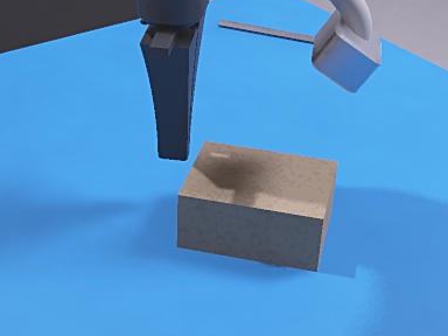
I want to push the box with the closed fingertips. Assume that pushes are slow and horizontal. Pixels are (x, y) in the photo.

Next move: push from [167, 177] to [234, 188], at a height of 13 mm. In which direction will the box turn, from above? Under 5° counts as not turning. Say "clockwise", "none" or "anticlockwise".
clockwise
